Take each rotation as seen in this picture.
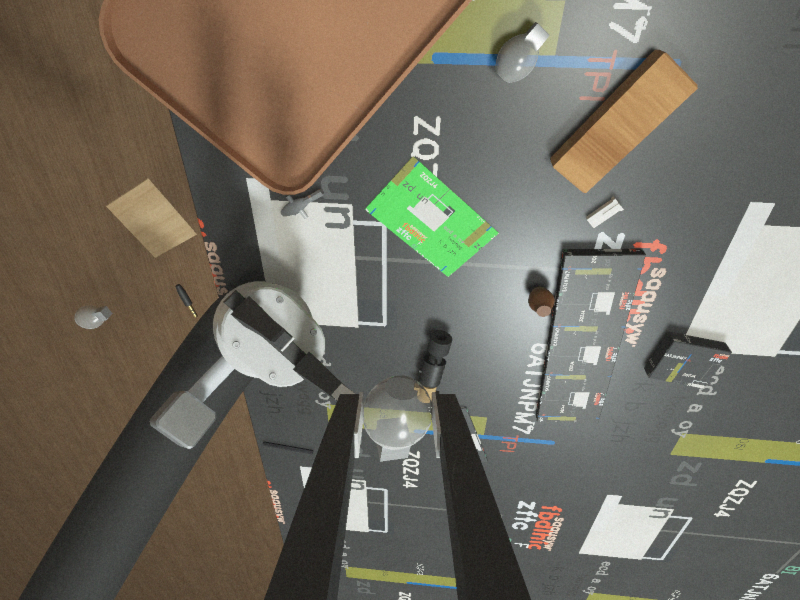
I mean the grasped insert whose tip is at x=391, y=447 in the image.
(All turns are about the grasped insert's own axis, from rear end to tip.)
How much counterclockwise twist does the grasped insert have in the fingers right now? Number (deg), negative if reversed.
12.3
